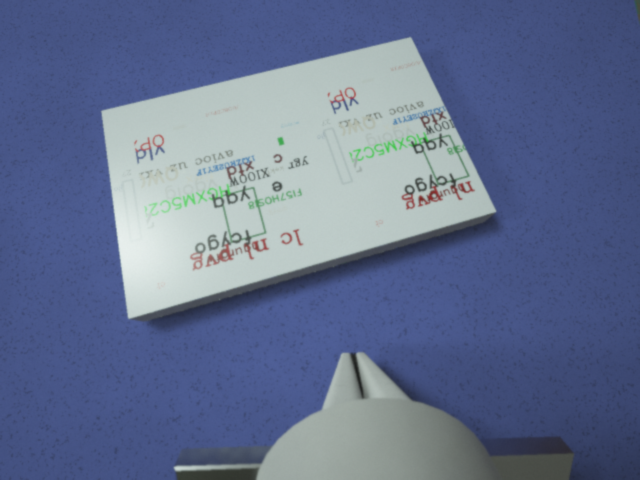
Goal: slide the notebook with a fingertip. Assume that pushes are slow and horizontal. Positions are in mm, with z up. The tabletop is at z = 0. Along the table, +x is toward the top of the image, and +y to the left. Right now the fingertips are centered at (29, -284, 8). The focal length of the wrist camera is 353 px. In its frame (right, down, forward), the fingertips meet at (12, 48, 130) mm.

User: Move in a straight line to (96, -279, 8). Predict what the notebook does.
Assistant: It slides, and turns counterclockwise by about 10° (seen from above).
